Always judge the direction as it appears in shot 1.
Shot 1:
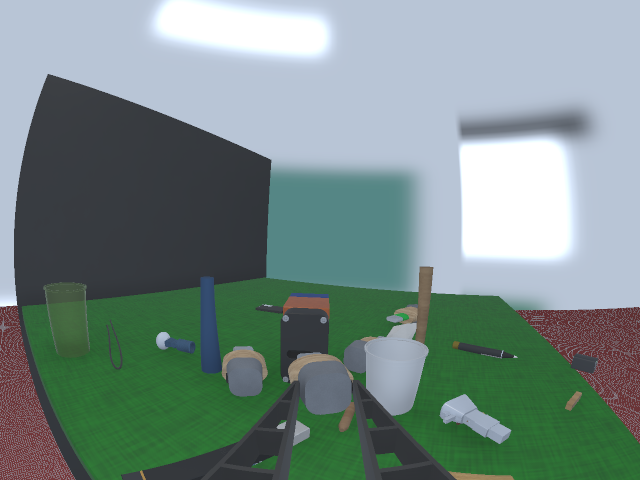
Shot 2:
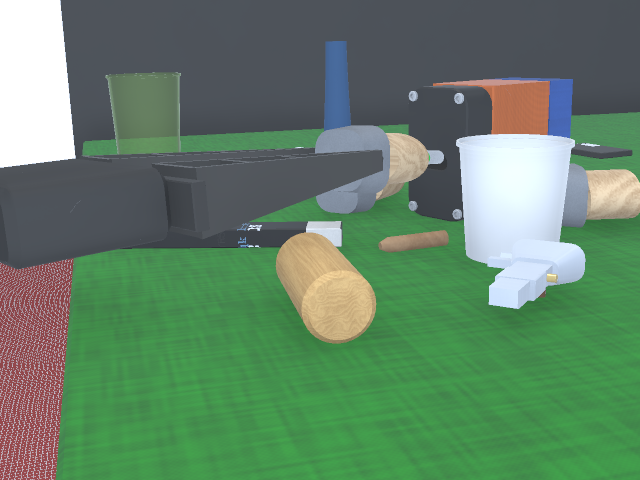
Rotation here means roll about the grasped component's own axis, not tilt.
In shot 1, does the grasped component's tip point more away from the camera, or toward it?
away
